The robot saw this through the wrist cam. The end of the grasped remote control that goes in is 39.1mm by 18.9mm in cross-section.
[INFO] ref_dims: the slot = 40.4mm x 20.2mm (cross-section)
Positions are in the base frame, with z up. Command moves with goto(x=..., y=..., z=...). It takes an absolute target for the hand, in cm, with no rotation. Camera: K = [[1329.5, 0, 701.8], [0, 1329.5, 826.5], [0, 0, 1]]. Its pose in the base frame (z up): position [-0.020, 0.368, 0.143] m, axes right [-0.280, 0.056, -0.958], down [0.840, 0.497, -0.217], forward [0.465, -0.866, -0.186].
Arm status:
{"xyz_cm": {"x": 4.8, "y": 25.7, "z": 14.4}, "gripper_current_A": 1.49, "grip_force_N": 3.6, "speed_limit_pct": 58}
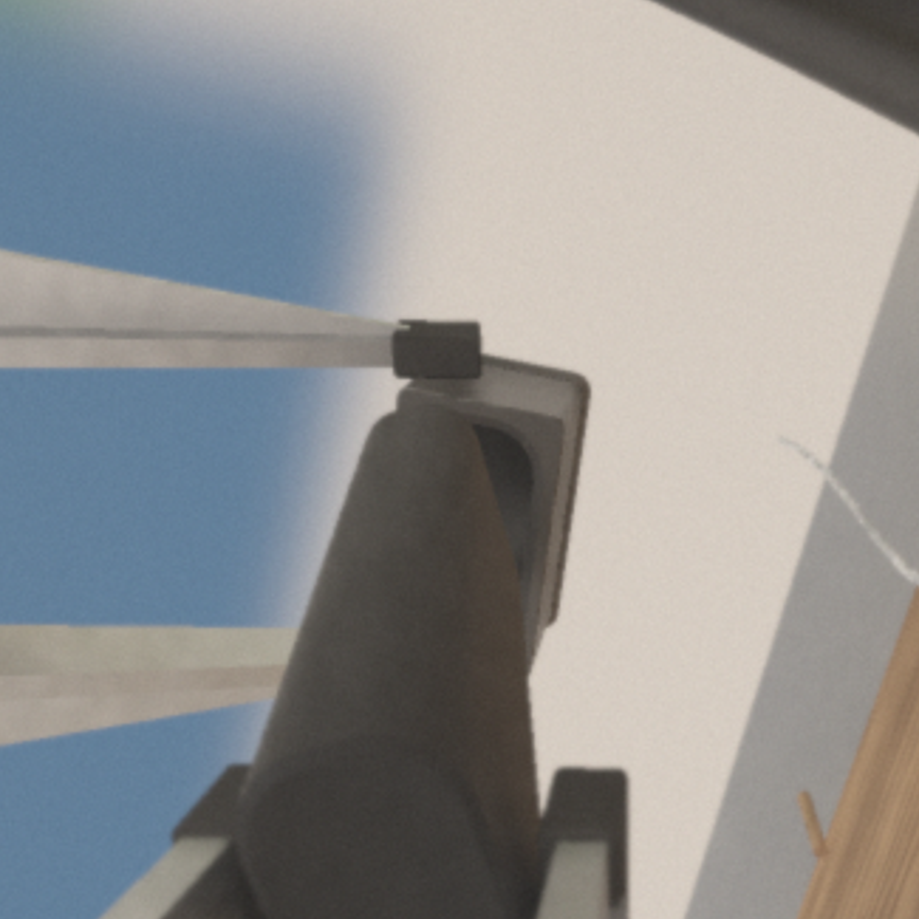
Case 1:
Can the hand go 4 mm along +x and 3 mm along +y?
goto(x=5.2, y=26.0, z=14.4)
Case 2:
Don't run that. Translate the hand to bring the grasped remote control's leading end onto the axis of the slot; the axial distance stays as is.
goto(x=5.3, y=25.7, z=14.0)
